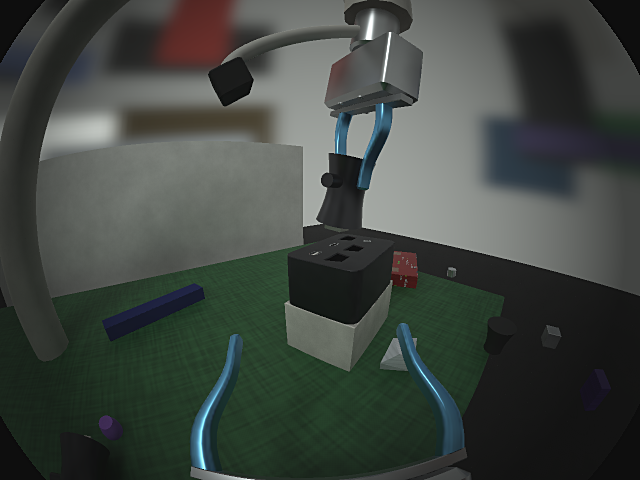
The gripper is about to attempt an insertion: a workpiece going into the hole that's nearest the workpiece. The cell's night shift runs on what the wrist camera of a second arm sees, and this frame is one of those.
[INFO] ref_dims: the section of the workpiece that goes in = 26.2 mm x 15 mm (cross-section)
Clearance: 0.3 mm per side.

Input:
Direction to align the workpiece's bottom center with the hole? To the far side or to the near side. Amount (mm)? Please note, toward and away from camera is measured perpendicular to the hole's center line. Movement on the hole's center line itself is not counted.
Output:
Can't tell exactly from this view: somewhere between 1.0 mm to the near side and 13.0 mm to the far side. I'd look again from closer, or from another side.
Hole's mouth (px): (338, 257)
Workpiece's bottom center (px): (338, 229)
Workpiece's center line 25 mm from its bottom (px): (343, 203)
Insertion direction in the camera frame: [0.00, 0.97, 0.25]
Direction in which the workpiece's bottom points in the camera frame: [-0.18, 0.93, 0.31]
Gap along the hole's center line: 29.7 mm
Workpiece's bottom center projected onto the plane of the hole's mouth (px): (337, 258)
